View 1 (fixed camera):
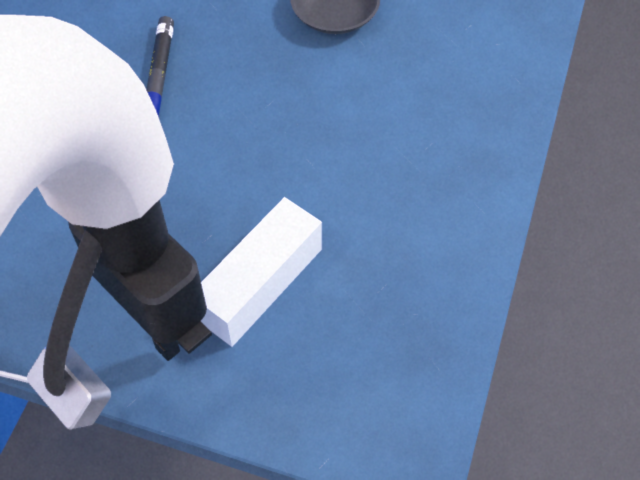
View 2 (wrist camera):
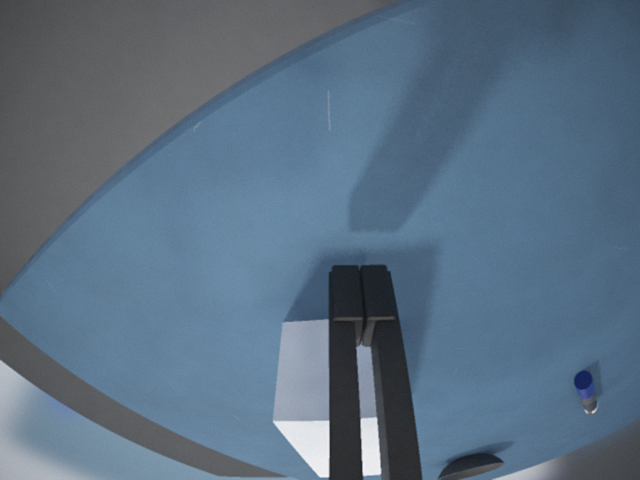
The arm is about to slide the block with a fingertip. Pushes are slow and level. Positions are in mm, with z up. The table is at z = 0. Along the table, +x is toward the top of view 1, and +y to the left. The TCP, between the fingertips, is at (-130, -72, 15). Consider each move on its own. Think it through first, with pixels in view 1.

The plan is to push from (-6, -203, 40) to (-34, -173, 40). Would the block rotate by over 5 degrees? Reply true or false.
Center of mass: (258, 270)
Path: (328, 204) to (293, 232)
The line of the push goes through the center of mass.
That leaves almost no lever to turn it.
Answer: false

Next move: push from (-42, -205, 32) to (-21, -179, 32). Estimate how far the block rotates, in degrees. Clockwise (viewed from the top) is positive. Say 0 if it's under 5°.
Center of mass: (258, 270)
Path: (332, 244) to (300, 223)
Looking along the push, its line passes 54 mm right of the center of mass.
Pushing on the right turns it counterclockwise.
Answer: -18
